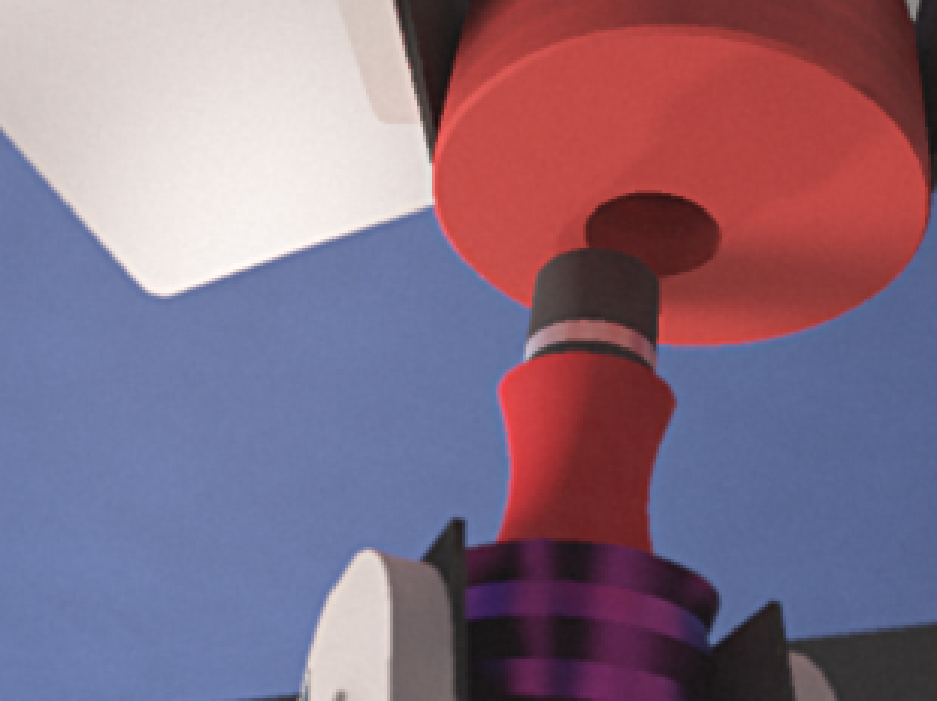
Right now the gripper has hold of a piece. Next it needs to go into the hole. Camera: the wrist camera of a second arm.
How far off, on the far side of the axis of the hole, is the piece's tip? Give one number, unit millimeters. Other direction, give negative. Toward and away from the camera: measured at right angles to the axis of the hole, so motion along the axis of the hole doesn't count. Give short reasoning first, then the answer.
Leading end at (598, 283), hole at (652, 235)
Gap along the axis ≈ 1.4 mm
Pushed straight in, it lands at (599, 268)
Its miss has a component of 37.0 px to the far side
Scale that way ≈ 8.46 px/mm
Offset = 37.0 / 8.46 = 4.4 mm
Answer: 4.4

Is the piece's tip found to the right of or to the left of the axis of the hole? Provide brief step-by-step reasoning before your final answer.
Leading end at (598, 283), hole at (652, 235)
Gap along the axis ≈ 1.4 mm
Pushed straight in, it lands at (599, 268)
Its miss has a component of 50.3 px left
Scale that way ≈ 14.17 px/mm
Offset = 50.3 / 14.17 = 3.5 mm
Answer: Left

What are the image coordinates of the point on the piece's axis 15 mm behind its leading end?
(581, 468)

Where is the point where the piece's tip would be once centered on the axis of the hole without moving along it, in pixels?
(651, 251)
